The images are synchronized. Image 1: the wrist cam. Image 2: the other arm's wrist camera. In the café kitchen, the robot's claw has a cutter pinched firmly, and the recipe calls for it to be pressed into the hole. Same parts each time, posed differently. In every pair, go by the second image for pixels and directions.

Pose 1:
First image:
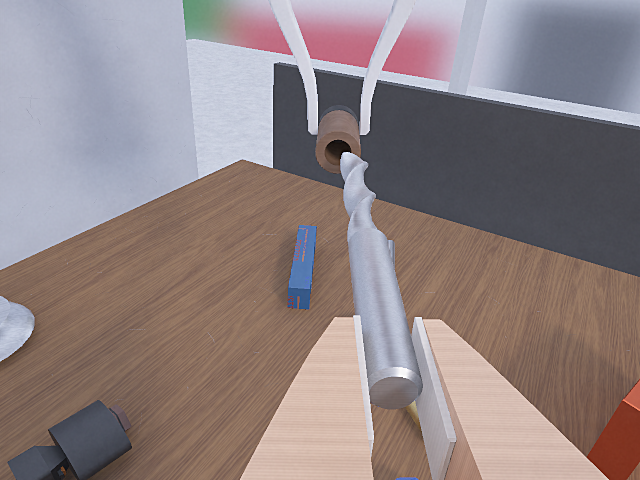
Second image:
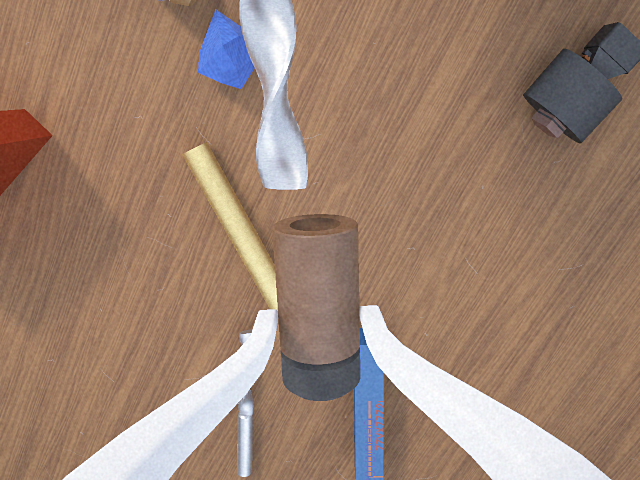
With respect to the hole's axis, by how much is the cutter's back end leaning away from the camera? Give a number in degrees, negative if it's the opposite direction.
-0.6

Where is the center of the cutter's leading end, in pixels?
(284,186)

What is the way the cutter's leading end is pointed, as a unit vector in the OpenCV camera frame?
[0.08, 0.95, 0.30]

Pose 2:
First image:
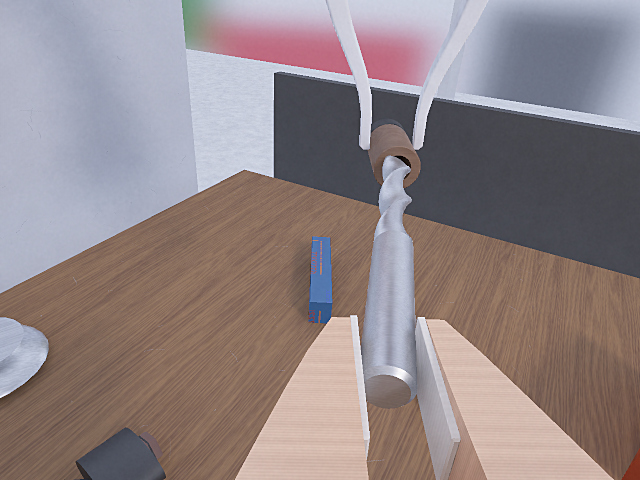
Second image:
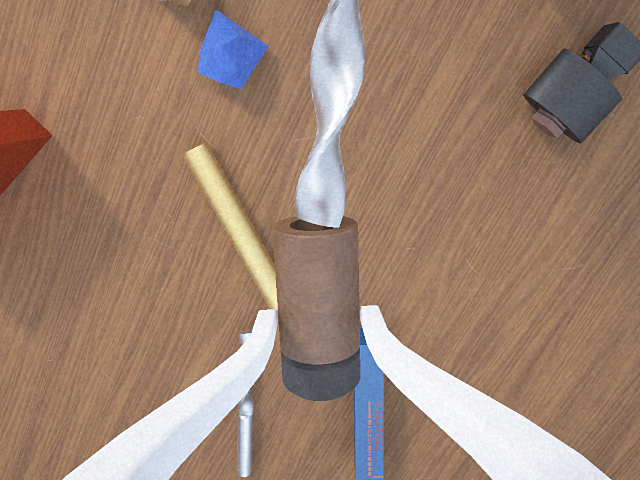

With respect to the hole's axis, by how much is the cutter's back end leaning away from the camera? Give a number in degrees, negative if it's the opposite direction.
-0.4

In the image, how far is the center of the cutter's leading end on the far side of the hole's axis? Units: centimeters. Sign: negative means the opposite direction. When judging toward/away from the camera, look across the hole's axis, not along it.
-0.3

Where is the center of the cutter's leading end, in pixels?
(317,221)

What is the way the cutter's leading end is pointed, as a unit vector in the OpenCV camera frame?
[-0.12, 0.95, 0.29]
